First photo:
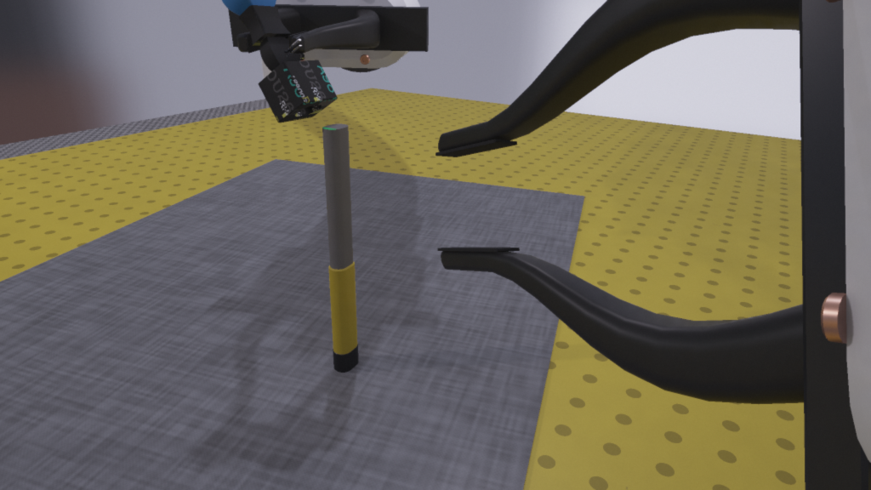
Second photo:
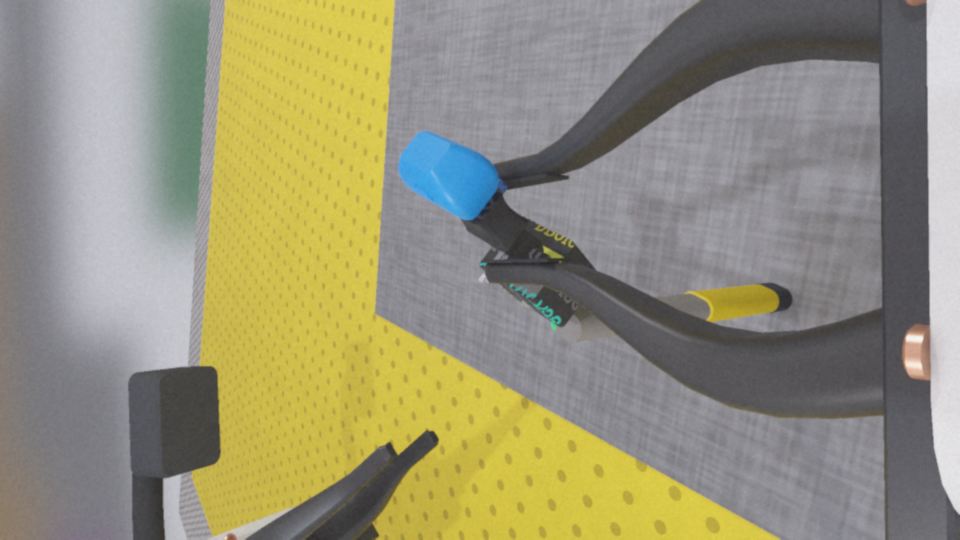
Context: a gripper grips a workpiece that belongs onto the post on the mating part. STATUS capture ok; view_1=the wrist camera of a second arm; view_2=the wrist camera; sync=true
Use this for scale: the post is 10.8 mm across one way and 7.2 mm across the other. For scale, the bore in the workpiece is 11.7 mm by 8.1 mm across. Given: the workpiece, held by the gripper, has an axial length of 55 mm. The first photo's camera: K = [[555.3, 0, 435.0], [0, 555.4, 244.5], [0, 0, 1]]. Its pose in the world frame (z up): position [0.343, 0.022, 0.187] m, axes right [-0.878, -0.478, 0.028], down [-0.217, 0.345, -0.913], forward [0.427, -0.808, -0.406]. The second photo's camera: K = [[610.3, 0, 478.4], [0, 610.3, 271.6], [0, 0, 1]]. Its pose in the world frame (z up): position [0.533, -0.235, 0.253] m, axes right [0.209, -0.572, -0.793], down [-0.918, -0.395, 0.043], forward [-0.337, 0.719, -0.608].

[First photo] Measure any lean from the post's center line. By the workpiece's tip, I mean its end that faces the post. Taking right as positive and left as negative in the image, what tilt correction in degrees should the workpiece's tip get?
-24°
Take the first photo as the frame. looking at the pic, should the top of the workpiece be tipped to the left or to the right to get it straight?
right
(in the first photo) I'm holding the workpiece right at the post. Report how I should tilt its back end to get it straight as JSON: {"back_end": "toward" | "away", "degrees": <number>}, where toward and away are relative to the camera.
{"back_end": "toward", "degrees": 25}
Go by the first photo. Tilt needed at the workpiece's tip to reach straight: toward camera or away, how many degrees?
Away, 25°
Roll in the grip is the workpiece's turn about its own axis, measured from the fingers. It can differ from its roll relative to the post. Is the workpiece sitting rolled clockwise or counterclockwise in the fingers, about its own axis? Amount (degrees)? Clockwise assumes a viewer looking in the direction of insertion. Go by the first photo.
27° clockwise
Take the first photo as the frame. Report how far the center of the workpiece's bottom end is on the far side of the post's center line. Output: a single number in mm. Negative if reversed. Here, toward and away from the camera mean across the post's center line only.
+4
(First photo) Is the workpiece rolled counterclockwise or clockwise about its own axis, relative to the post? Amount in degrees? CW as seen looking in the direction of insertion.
1° counterclockwise
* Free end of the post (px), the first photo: x=335, y=126
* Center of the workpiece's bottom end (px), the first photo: x=308, y=110
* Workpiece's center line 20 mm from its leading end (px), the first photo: x=283, y=61
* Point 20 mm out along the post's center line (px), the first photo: x=332, y=70
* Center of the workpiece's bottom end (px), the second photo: x=554, y=285
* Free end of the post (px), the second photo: x=565, y=324
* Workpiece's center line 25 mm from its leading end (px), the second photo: x=504, y=233
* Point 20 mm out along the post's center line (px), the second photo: x=505, y=333
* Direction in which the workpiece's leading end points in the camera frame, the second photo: [0.52, 0.46, 0.72]
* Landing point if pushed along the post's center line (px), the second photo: x=569, y=284
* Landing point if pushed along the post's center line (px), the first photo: x=309, y=124
